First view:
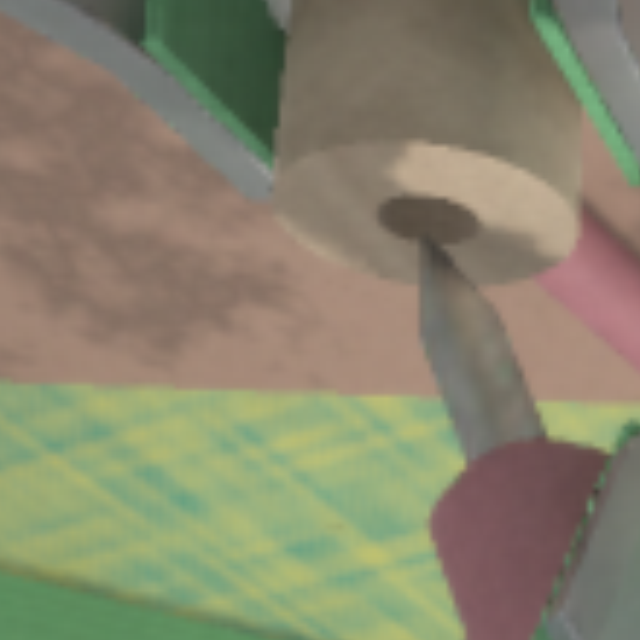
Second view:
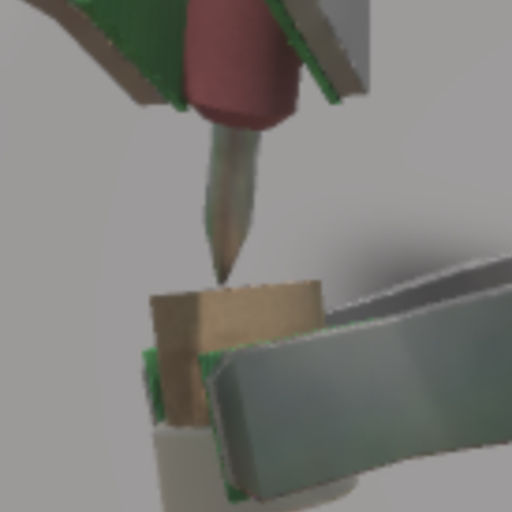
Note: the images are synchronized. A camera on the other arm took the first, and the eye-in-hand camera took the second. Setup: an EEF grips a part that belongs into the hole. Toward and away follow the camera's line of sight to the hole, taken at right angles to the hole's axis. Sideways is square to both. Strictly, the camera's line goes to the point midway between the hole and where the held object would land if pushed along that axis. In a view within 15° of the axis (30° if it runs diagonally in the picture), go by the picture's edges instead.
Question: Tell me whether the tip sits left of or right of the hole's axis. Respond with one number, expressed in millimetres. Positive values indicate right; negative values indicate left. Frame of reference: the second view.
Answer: -1.6
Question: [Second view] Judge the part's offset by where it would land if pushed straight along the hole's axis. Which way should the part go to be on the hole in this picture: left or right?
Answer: right
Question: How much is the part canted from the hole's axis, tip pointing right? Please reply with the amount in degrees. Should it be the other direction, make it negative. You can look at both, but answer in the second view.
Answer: -12
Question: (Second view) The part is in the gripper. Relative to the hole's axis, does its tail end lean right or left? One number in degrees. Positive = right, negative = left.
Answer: 12
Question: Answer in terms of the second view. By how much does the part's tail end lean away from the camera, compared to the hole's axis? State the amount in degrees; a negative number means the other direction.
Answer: -20
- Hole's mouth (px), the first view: [429, 220]
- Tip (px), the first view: [425, 238]
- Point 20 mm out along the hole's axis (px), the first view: [409, 527]
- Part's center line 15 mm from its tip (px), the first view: [499, 429]
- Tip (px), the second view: [221, 285]
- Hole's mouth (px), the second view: [237, 287]
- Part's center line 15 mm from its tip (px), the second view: [234, 152]
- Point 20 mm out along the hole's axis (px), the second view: [213, 104]
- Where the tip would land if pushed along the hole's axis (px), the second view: [221, 289]
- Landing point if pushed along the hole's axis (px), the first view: [426, 233]
